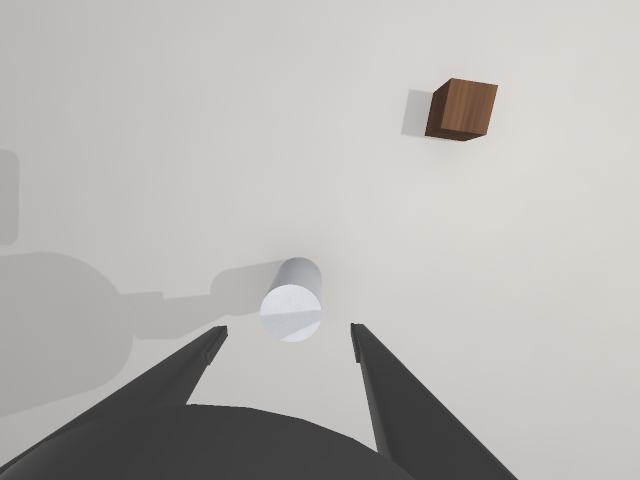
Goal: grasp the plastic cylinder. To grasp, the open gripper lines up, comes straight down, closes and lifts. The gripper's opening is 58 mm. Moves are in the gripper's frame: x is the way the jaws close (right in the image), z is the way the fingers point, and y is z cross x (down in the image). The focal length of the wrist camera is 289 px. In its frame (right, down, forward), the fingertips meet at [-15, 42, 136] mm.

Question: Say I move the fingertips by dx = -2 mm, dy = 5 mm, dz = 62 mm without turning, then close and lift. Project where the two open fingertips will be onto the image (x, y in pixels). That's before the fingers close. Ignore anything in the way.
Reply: [253, 292] and [338, 291]

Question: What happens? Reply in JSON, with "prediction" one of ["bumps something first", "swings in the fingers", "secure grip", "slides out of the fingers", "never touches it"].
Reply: {"prediction": "secure grip"}

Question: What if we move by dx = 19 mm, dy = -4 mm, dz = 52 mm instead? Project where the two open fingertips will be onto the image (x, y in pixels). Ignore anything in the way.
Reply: [282, 283] and [372, 281]

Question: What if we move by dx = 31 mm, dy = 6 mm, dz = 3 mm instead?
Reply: [295, 338] and [414, 336]

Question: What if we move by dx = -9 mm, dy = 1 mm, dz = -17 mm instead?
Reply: [191, 352] and [331, 350]

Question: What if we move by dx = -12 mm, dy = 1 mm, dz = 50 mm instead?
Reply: [233, 293] and [323, 292]
